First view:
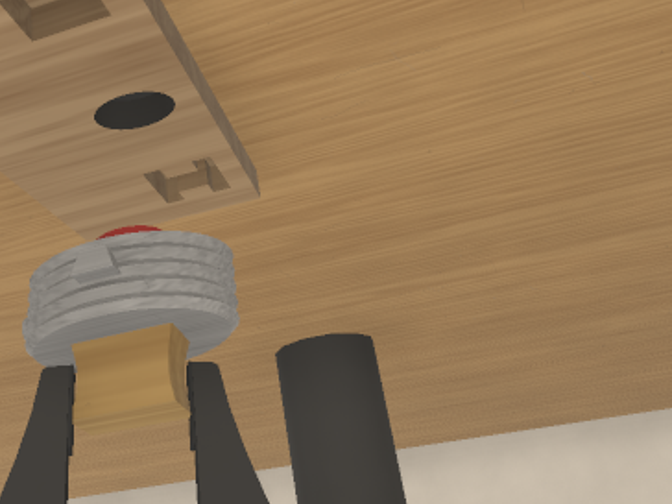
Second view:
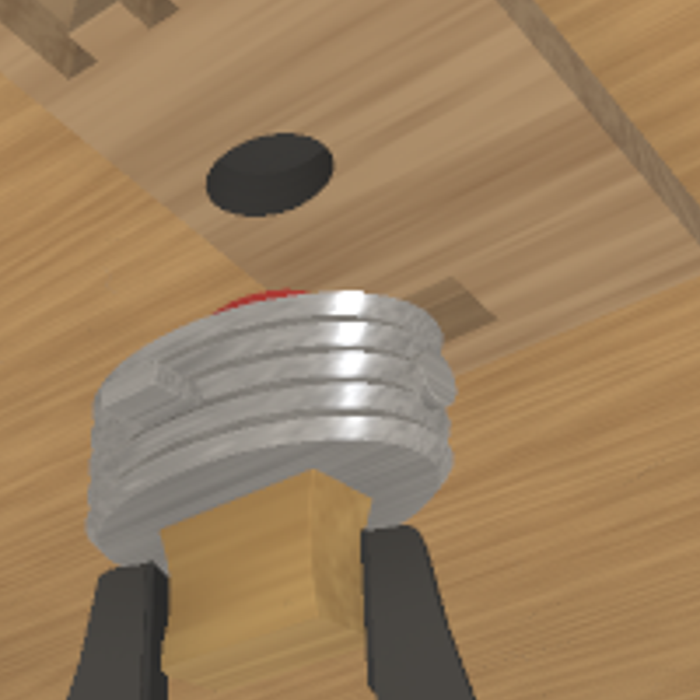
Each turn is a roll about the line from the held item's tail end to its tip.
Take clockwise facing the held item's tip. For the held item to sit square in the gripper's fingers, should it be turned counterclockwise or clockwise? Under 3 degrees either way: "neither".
counterclockwise

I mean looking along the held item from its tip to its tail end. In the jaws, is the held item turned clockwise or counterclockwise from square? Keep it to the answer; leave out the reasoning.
clockwise

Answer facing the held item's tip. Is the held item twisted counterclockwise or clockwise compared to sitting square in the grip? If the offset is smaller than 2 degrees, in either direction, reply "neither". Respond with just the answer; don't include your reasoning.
clockwise

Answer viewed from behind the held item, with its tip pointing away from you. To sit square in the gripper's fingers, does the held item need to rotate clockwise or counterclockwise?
clockwise
